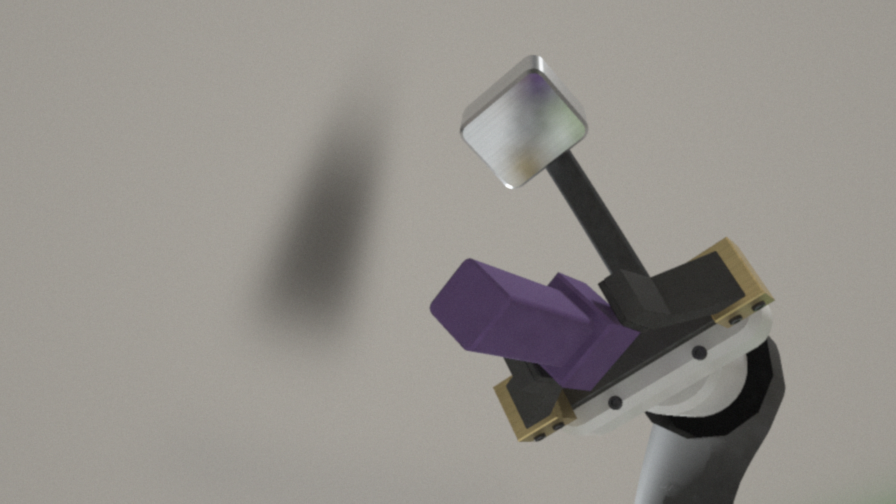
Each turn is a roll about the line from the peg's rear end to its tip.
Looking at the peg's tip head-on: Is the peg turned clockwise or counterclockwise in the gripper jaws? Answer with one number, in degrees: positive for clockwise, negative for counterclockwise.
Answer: -18
